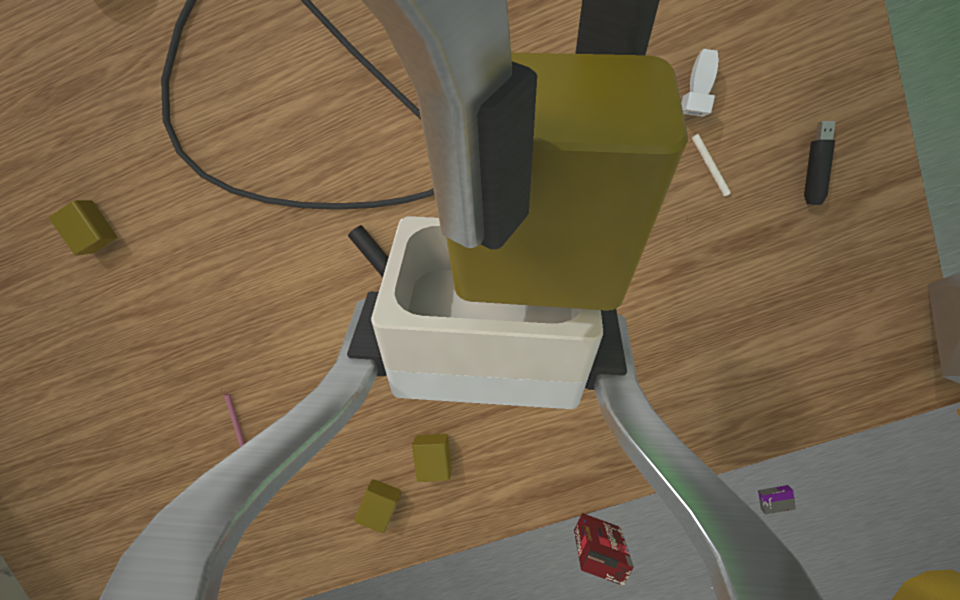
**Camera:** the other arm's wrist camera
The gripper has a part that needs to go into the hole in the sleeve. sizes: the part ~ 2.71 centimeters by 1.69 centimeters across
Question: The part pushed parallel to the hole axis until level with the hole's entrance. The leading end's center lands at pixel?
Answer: [536, 285]
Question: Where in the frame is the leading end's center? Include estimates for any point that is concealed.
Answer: [539, 264]
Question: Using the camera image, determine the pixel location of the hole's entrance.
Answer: [490, 270]
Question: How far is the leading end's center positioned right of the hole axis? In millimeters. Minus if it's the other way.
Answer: +8.3
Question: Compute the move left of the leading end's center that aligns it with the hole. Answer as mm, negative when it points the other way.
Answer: +8.3
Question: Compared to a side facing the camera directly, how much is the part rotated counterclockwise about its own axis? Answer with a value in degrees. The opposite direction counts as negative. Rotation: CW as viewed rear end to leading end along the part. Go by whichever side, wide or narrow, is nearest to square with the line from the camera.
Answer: +3
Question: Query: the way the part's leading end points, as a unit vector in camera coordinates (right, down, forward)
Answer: [0.03, 0.54, 0.84]
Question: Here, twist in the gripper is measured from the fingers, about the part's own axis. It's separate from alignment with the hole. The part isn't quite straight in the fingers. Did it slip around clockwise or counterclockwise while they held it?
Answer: It slipped around counterclockwise, 29 degrees.
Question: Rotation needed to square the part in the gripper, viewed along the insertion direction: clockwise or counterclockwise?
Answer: Clockwise
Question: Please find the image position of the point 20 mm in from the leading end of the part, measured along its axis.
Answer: [548, 174]
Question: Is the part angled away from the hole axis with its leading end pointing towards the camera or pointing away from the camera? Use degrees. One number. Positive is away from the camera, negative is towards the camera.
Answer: +9
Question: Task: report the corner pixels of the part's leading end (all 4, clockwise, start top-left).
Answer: [467, 224], [615, 232], [620, 310], [456, 299]
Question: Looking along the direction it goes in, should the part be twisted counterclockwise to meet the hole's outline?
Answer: Yes.
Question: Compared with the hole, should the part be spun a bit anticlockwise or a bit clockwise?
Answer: anticlockwise
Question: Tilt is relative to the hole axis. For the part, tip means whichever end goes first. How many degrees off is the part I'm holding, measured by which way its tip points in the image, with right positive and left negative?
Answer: 2°
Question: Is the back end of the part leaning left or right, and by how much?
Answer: Left, 2°
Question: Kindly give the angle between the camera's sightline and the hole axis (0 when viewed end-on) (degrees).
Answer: 44
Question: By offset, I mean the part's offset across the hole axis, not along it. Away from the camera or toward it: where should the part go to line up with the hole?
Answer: Away from it
